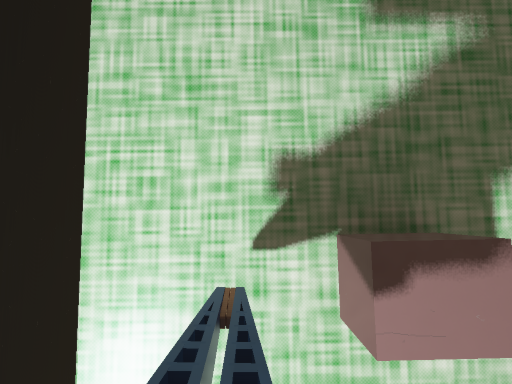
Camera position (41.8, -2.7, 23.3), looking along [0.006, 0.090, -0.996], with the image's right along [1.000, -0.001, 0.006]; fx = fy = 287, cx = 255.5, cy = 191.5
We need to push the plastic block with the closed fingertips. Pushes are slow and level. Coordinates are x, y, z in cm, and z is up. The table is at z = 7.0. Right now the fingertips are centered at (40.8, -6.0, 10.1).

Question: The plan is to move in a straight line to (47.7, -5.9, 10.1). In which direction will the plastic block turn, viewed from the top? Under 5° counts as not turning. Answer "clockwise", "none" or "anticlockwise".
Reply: none
